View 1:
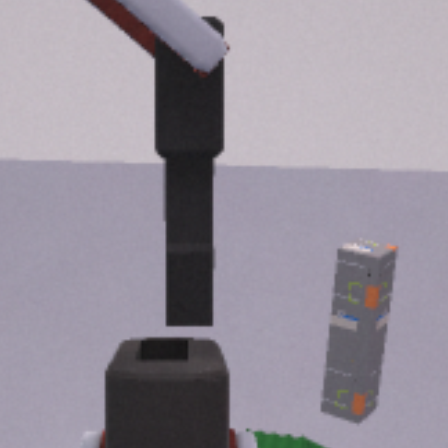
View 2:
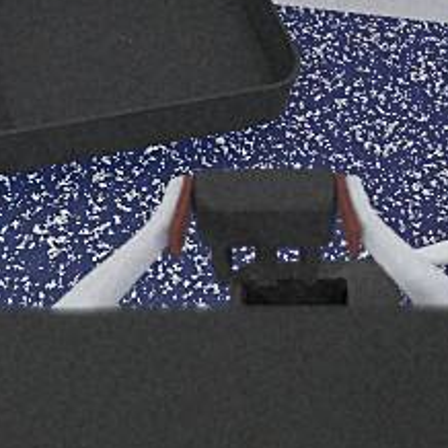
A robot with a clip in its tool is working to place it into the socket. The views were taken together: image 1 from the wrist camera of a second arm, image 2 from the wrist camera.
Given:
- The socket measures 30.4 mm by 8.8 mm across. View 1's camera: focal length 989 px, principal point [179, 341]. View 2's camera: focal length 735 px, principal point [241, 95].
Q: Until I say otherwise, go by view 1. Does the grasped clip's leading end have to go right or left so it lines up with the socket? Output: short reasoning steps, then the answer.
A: Tip at [188, 314], socket at [163, 349]
Gap along the axis ≈ 5.4 mm
Pushed straight in, it lands at [188, 344]
Its miss has a component of 24.5 px right
Scale that way ≈ 5.65 px/mm
Offset = 24.5 / 5.65 = 4.3 mm
Answer: Left

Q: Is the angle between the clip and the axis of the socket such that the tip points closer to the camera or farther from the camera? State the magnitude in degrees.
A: Farther, 4°

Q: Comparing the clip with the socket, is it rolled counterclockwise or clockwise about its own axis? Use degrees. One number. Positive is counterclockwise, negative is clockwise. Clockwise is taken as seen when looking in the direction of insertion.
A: 1

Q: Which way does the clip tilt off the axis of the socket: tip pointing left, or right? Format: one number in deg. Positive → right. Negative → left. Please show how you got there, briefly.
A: Tip at [188, 314]
30 mm back along its center line: [187, 144]
If it were straight, that would be at [188, 145]
The difference has a component of 0.7 px left
At about 5.69 px/mm, that's 0.7 / 5.69 = 0.1 mm
Its tail end leans asin(0.1 / 30) = 0° that way
Answer: 0

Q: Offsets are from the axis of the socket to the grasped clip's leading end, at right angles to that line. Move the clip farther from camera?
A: No
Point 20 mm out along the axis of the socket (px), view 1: [163, 233]
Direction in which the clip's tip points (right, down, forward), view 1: [0.00, 0.98, 0.17]
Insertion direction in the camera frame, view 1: [0.00, 0.99, 0.11]
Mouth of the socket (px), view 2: [294, 293]
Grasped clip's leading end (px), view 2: [267, 272]
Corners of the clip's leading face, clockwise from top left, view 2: [220, 259], [313, 258], [314, 285], [219, 286]
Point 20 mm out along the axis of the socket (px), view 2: [290, 265]
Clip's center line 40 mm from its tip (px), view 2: [264, 206]
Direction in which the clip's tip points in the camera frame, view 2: [0.04, 0.59, 0.81]
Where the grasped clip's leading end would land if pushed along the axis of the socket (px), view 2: [268, 279]

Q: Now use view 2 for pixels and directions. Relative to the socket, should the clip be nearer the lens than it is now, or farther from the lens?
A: Nearer
